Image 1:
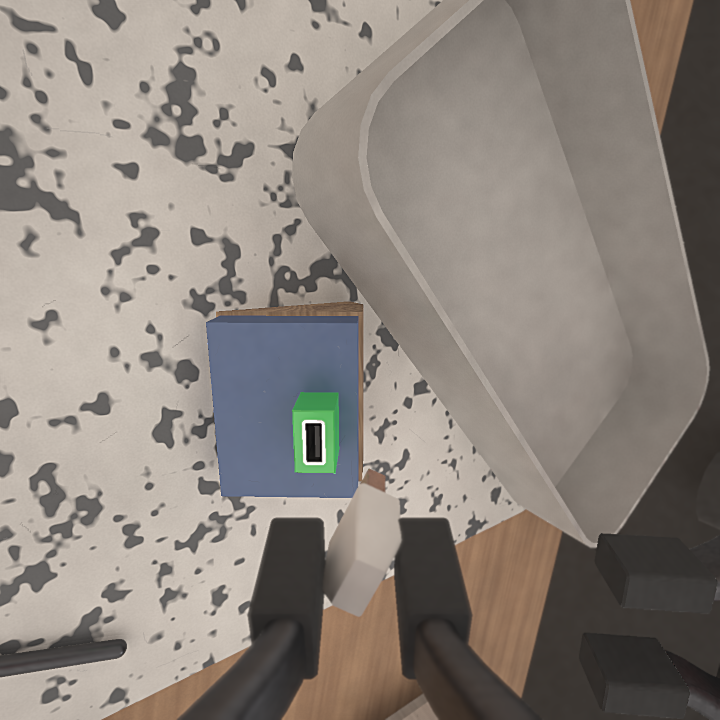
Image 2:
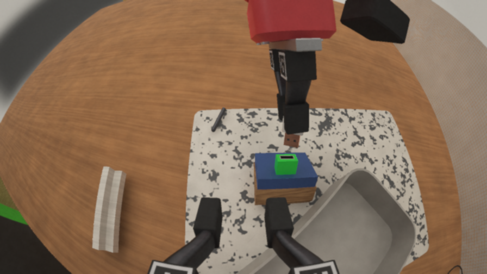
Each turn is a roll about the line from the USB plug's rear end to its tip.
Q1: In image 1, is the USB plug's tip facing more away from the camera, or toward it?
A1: away
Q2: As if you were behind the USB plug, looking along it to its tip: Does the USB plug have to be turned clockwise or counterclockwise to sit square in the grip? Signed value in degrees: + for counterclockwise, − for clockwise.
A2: +25
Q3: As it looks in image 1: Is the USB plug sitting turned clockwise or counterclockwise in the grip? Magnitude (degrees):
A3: clockwise, 25°
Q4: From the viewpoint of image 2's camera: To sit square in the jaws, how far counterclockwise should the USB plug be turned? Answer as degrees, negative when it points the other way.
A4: +25
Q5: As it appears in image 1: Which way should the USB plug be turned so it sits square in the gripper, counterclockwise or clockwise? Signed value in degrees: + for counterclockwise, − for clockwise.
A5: +25
